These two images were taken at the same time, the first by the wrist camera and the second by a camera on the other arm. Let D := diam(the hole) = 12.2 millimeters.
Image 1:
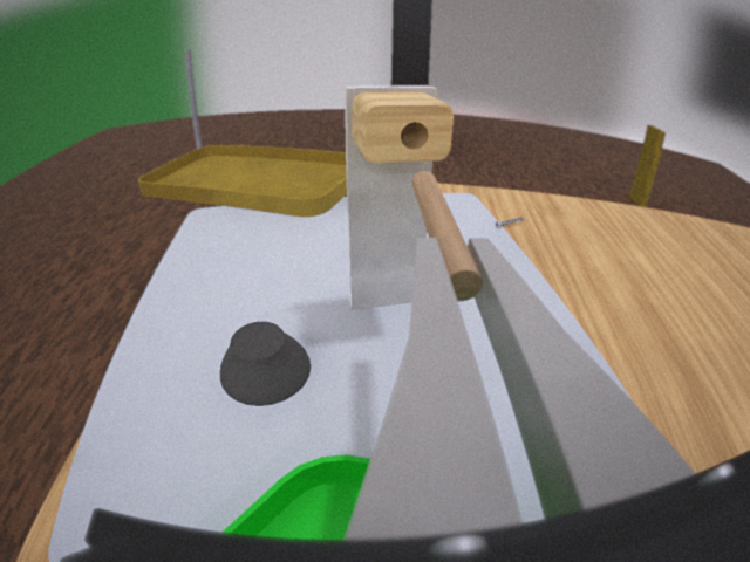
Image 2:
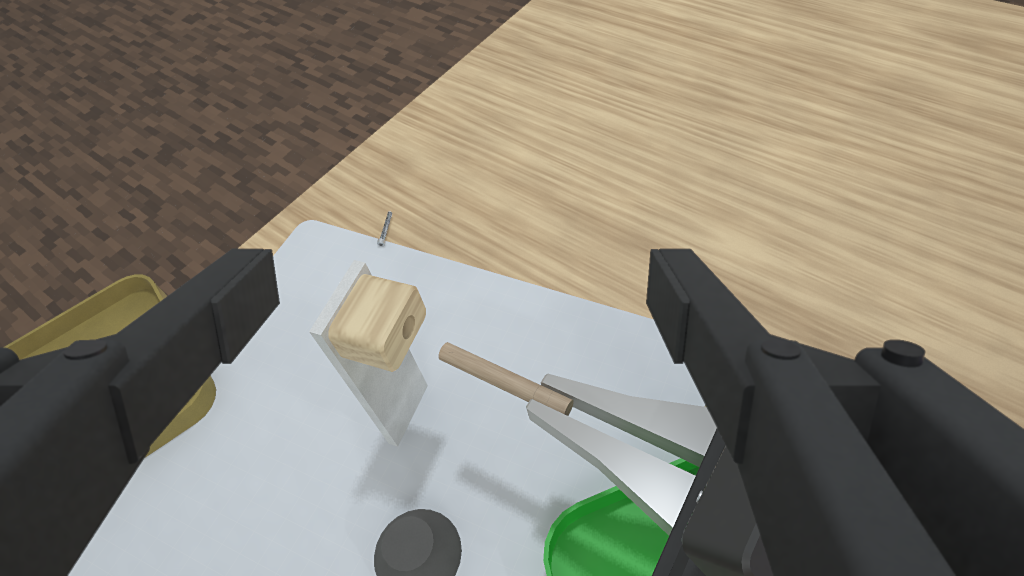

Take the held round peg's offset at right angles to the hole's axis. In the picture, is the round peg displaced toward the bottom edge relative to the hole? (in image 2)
Yes
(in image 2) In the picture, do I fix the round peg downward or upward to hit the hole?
Fix it upward in the picture.
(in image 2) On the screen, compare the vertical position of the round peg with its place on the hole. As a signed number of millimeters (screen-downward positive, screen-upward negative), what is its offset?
+6.9 mm
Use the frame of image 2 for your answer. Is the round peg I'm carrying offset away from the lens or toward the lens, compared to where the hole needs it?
It's offset away from the lens.
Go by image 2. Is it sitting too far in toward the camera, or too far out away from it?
Too far out away from it
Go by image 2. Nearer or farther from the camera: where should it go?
nearer
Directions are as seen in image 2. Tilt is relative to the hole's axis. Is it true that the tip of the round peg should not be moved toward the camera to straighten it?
No
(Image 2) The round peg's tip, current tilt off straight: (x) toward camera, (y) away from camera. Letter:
y
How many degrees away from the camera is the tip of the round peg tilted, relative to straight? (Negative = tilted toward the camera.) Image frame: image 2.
4.0°
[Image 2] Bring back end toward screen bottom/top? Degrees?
Toward screen top, 8.8°
